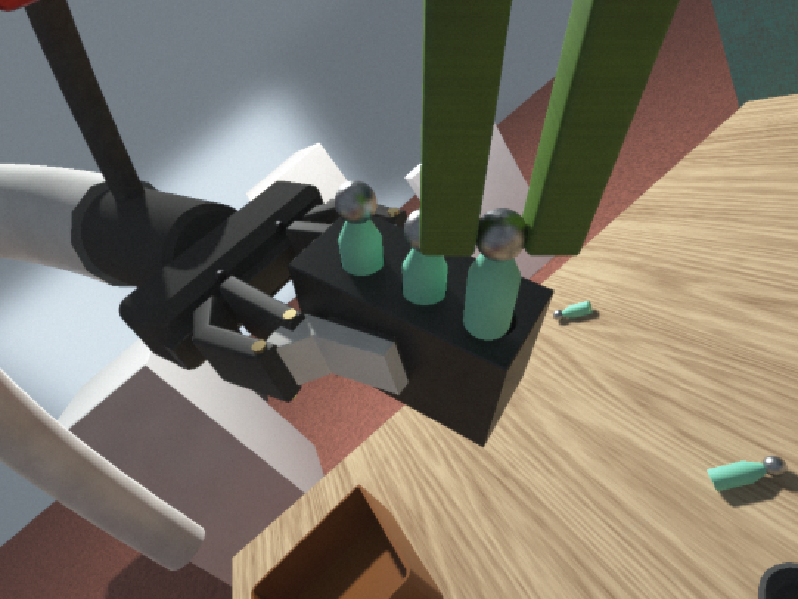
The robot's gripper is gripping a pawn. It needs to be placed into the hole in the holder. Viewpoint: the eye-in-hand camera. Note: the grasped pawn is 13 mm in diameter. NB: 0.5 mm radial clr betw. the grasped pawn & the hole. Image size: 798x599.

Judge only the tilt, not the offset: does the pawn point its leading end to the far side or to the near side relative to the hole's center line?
Far side
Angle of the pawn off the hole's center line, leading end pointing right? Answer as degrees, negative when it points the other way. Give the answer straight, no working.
1.4
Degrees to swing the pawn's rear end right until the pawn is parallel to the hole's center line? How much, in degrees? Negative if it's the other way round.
1.4
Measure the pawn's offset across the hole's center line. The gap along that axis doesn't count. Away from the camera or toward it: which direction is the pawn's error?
Toward the camera.
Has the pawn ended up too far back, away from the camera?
No
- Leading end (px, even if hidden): x=486, y=321
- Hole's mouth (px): x=492, y=318
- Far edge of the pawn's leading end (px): x=490, y=305
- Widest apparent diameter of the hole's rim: 49 px
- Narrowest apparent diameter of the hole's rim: 37 px
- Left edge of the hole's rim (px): x=468, y=313
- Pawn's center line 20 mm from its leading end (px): x=494, y=273
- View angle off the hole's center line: 40.0°
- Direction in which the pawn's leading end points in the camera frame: [0.04, 0.55, 0.83]
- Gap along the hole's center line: 1 mm
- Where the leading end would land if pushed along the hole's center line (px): x=486, y=324
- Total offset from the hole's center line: 3 mm
